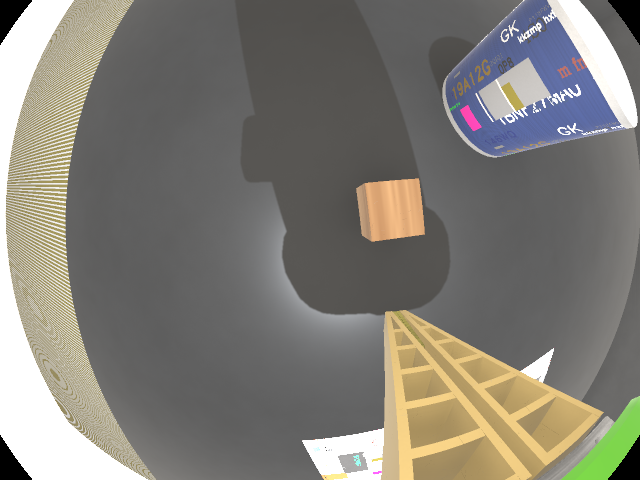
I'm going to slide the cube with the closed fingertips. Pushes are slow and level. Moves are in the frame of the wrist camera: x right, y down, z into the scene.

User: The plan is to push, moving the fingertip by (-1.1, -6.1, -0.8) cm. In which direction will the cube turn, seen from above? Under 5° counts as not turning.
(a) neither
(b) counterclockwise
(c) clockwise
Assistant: c
